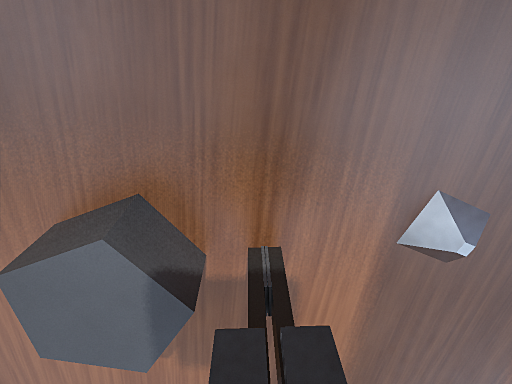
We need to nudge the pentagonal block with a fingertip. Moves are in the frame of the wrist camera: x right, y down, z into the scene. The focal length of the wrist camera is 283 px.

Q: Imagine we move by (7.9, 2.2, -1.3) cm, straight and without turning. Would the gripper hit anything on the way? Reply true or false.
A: false

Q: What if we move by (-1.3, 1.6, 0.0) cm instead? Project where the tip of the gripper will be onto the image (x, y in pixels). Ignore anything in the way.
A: (239, 288)

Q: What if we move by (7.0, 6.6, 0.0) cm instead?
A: (395, 382)

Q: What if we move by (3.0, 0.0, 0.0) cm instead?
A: (319, 259)
